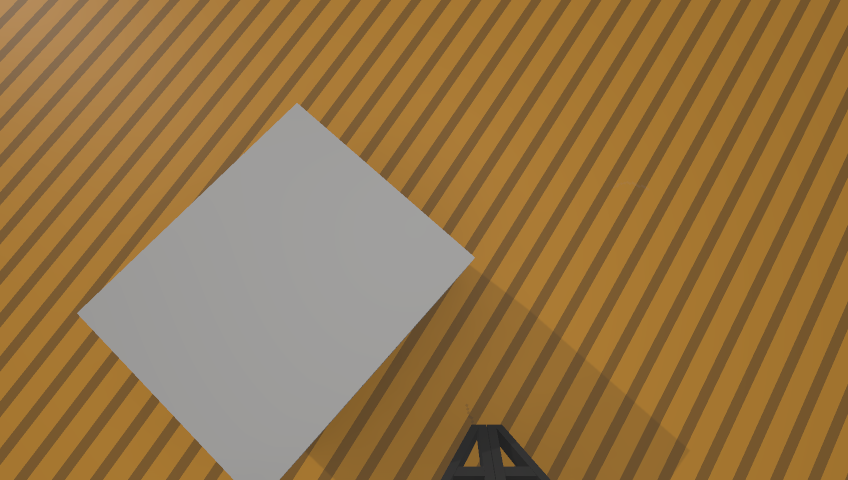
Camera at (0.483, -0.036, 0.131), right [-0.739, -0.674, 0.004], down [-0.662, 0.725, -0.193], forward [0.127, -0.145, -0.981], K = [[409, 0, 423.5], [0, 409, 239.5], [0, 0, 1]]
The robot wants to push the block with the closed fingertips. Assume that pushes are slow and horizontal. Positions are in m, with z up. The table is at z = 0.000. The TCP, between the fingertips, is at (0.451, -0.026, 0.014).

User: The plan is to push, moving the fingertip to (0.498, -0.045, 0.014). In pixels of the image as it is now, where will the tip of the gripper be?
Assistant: (406, 259)

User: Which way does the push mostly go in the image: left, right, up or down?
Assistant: up

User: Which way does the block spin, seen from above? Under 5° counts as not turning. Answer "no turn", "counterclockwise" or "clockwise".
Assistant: counterclockwise

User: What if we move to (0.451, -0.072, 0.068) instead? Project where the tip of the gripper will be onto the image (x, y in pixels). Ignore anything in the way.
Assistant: (736, 286)
